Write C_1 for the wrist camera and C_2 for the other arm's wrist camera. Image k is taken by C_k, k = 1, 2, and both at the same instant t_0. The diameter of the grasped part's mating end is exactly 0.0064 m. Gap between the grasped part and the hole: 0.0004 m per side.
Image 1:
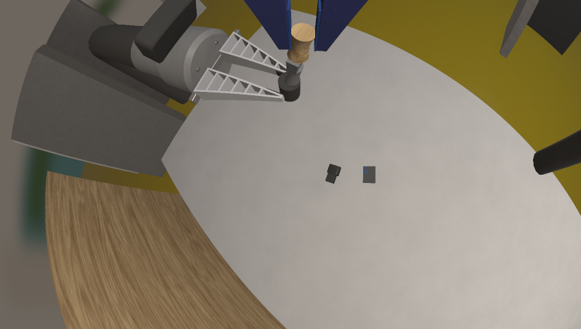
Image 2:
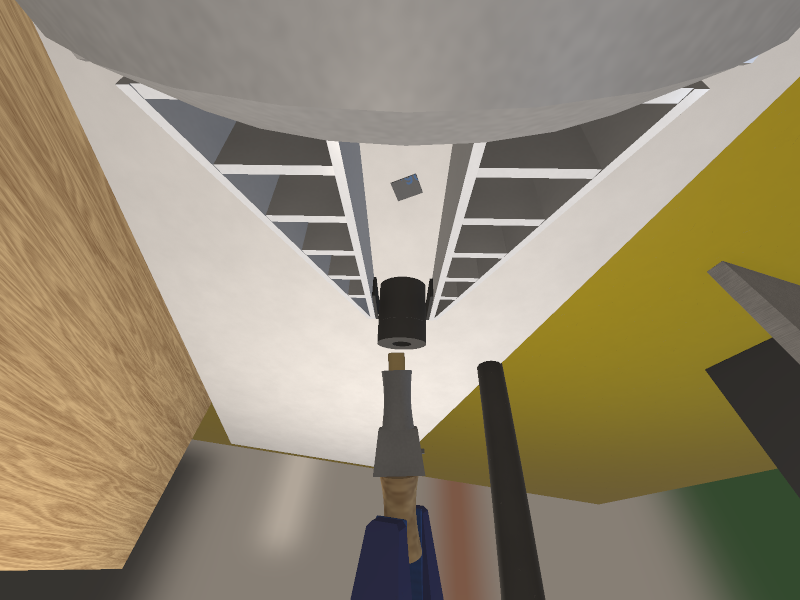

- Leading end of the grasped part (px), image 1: (291, 82)

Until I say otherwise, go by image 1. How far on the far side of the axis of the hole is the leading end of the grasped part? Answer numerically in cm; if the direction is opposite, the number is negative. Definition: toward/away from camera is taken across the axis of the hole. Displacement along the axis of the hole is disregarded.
-0.3

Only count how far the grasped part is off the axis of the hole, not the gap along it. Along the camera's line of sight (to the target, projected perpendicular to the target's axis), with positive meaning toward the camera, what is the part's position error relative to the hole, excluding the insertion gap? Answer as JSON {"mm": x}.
{"mm": 3}
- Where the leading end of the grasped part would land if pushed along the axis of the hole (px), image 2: (396, 345)
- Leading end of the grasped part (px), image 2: (396, 353)
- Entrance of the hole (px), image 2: (401, 344)
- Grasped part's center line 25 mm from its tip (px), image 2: (397, 423)
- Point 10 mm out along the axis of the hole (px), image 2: (401, 370)

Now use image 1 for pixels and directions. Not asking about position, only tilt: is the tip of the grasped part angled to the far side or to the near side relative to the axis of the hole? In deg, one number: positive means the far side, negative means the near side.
1
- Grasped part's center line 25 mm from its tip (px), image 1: (295, 66)
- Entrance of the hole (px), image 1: (289, 80)
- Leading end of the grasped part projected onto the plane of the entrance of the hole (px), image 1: (291, 84)
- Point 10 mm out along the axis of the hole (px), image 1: (288, 75)

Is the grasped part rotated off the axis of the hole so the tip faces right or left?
Left

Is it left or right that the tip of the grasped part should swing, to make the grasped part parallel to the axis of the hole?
Right
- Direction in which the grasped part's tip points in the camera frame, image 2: [-0.02, -0.96, 0.28]
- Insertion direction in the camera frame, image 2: [0.03, -0.92, 0.39]
